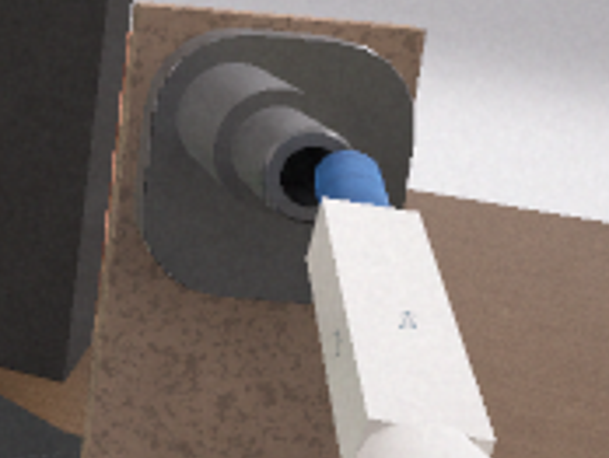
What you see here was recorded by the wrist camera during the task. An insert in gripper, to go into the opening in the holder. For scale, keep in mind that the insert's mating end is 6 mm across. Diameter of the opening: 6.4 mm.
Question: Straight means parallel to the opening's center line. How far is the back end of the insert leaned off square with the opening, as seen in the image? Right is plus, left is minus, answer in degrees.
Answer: -12°

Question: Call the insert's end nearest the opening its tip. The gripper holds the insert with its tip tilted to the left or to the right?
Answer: The tip is tilted to the right.

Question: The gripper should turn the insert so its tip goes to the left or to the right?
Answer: So the tip goes to the left.

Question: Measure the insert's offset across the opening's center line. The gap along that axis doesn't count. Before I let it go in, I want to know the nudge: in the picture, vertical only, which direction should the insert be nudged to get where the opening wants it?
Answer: Down

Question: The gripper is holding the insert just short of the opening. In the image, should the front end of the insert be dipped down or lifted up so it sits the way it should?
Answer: down

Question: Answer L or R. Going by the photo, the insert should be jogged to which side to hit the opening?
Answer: L
